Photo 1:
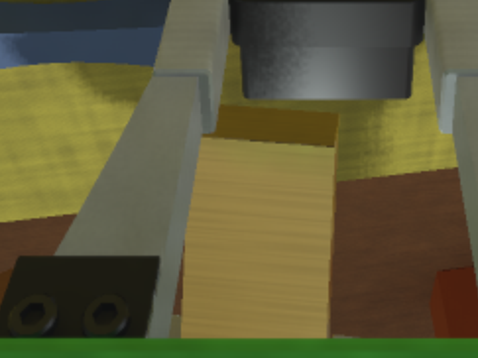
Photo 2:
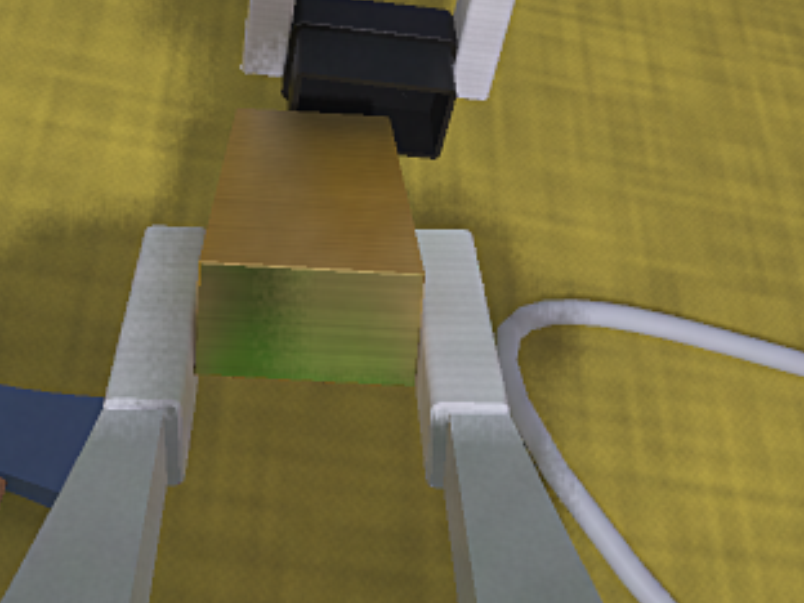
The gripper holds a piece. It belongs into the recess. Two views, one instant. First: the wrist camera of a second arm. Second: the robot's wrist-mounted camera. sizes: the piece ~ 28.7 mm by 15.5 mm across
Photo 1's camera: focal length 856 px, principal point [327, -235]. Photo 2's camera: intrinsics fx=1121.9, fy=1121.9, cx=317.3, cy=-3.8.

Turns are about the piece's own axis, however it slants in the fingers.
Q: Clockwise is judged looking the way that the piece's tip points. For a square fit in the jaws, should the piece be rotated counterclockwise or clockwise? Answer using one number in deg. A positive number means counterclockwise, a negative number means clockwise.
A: 3
